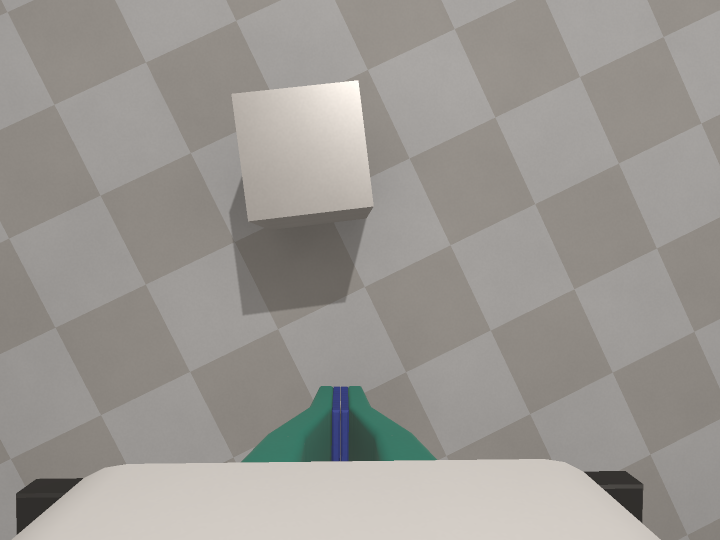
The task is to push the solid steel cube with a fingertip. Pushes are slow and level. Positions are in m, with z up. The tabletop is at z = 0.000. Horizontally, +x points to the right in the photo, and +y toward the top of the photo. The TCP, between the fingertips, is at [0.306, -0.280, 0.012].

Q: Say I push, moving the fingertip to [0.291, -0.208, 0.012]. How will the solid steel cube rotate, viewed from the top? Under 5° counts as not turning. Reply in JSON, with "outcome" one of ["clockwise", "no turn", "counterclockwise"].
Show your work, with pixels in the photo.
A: The push goes from [340, 414] to [296, 197].
In the photo, it goes mostly up.
The center of mass is at [308, 164]. Projected to the push's height, it's at [309, 168].
The push's line passes left of the center of mass.
Pushing up, left of the center of mass, turns it clockwise.
Answer: {"outcome": "clockwise"}
